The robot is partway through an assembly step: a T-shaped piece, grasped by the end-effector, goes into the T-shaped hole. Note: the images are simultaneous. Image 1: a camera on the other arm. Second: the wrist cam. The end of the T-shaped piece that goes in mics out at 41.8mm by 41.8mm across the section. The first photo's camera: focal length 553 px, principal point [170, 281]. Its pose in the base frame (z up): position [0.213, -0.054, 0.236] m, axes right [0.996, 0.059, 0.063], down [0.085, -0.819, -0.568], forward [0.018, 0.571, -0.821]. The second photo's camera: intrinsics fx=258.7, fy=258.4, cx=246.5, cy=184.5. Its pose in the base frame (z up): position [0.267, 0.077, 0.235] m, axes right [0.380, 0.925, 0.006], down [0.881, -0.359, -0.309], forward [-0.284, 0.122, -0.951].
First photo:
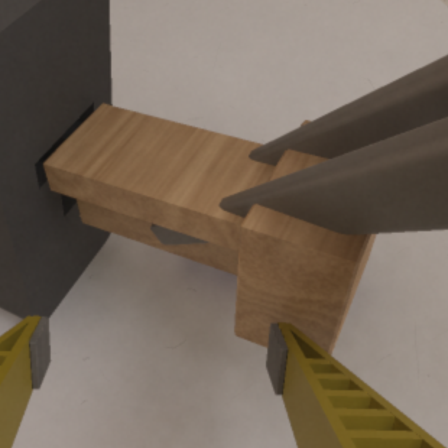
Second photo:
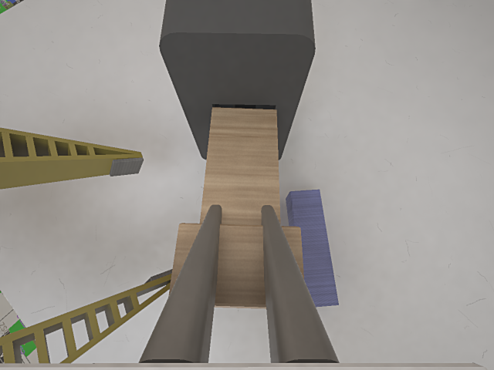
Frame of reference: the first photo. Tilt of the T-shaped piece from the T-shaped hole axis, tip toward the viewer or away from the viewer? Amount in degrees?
away, 7 deg
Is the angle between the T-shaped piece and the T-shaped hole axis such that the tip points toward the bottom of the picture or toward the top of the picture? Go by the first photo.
down
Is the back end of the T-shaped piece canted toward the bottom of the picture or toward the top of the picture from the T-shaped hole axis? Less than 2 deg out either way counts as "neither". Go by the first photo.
up
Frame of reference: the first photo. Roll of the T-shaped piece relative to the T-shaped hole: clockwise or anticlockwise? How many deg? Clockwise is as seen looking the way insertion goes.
clockwise, 1 deg
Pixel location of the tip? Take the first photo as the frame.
[81, 173]
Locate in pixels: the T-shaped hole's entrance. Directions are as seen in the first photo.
[70, 171]
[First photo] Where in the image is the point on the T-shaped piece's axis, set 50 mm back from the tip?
[189, 206]
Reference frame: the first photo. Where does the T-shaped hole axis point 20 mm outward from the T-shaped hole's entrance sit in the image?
[111, 188]
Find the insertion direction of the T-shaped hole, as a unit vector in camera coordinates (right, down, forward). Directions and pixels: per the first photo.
[-0.89, -0.40, 0.21]
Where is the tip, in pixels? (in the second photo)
[244, 127]
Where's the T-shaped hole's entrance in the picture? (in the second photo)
[244, 121]
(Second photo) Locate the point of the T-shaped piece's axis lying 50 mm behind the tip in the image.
[241, 190]
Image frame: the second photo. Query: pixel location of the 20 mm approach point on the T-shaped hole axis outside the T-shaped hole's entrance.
[243, 146]
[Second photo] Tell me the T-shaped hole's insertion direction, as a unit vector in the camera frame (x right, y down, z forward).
[0.01, -0.95, 0.31]
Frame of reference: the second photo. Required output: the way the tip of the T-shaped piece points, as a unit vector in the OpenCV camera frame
[0.02, -0.90, 0.44]
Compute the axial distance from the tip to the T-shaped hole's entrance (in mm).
5.6 mm
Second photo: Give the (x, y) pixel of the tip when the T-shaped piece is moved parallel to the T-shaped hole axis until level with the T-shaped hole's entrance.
[244, 120]
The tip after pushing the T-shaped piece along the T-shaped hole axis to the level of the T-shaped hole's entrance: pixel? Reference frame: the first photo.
[70, 168]
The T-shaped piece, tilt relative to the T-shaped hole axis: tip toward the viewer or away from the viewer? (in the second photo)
away
